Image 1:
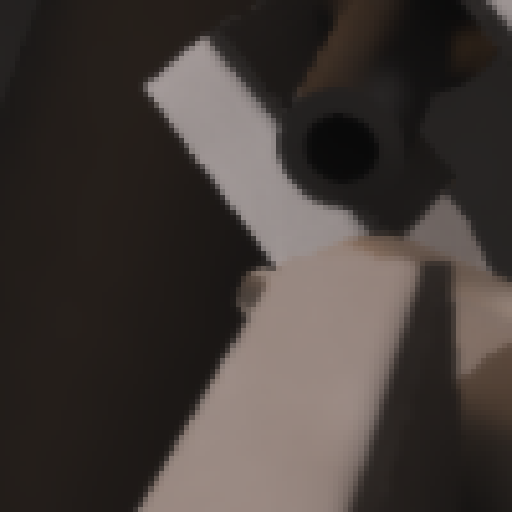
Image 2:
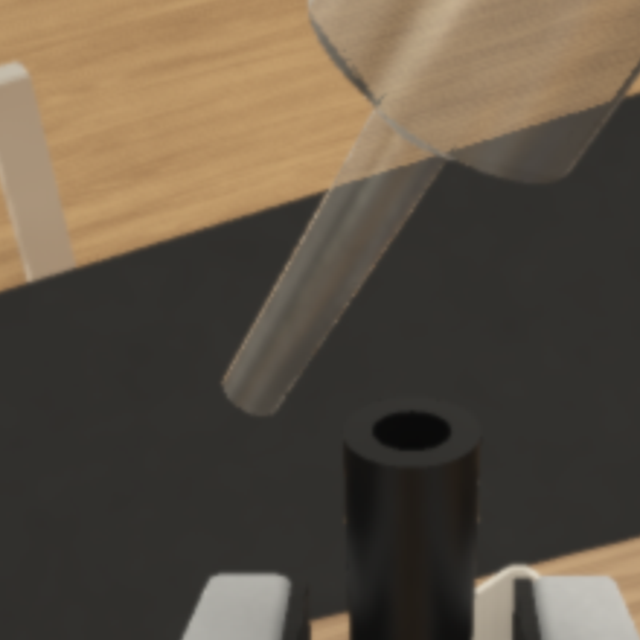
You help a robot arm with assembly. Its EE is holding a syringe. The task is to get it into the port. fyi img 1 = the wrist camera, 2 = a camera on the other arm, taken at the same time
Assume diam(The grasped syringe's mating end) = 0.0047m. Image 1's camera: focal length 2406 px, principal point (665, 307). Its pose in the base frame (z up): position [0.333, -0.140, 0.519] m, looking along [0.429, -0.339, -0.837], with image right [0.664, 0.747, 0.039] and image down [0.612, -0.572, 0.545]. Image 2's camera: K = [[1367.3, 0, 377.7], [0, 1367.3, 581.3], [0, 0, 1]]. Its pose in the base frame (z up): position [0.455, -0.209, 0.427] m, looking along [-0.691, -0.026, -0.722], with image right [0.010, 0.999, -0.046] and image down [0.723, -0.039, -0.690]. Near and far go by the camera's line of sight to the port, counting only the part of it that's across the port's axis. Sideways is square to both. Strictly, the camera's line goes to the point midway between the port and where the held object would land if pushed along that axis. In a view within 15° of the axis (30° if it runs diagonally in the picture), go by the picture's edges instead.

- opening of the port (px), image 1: (341, 148)
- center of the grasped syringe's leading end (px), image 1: (262, 295)
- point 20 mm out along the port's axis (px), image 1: (287, 259)
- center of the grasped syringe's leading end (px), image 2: (250, 393)
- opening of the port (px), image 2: (411, 430)
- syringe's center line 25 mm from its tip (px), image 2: (457, 59)
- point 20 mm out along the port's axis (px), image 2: (412, 132)
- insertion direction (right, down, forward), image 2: [0.01, 0.80, 0.60]
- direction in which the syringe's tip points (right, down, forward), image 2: [-0.48, 0.60, 0.64]
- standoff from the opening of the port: 4.9 mm
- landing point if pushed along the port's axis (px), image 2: (255, 460)
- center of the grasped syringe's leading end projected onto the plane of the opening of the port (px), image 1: (275, 268)
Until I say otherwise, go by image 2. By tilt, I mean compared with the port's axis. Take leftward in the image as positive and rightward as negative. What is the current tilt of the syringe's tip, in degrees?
29°
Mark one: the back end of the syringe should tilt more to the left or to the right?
left
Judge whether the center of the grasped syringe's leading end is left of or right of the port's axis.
left
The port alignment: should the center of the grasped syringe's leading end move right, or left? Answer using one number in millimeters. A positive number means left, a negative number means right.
-10.4
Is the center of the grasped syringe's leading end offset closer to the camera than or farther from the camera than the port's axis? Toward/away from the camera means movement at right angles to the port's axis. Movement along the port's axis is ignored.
closer
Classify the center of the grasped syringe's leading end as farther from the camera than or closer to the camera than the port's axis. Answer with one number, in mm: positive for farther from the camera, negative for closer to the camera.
-3.1
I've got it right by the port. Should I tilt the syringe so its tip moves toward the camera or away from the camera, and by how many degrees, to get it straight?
Tip toward the camera, 12°
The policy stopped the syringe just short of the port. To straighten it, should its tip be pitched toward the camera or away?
Its tip should be pitched toward the camera.
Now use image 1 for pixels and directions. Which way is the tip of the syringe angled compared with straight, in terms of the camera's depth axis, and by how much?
Away from the camera, 25°
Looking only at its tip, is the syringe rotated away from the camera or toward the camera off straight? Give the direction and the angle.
Away from the camera, 25°
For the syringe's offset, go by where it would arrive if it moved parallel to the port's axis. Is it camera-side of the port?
No.
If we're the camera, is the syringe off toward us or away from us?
away from us
